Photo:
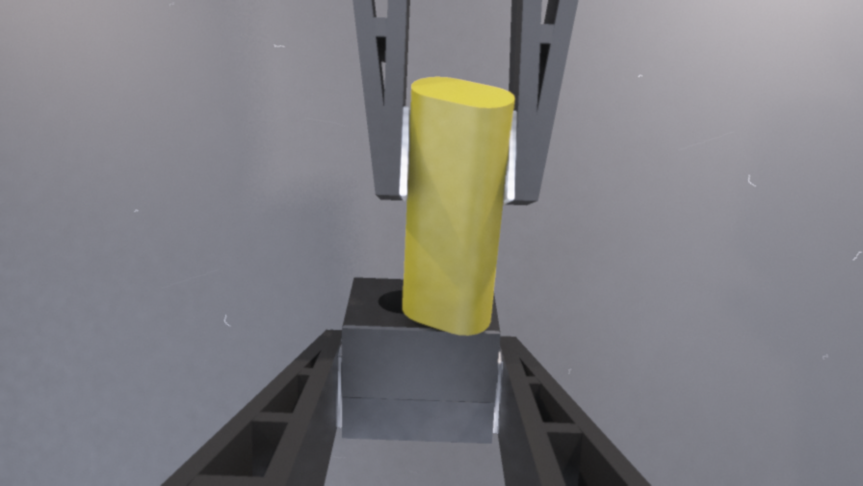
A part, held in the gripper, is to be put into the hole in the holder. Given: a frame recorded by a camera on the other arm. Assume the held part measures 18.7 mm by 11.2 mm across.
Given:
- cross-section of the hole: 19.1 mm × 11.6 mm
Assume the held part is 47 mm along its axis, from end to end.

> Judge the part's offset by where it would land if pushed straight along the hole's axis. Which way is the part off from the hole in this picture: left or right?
right

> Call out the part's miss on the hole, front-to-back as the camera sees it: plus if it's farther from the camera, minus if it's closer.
-8.4 mm

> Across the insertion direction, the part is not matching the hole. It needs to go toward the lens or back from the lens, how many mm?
Back from the lens, 8.4 mm.

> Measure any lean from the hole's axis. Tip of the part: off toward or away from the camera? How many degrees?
Away, 9°

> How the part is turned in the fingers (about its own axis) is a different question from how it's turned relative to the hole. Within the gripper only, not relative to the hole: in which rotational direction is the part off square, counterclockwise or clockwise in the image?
Clockwise

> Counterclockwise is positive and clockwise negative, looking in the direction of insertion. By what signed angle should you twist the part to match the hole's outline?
+26°
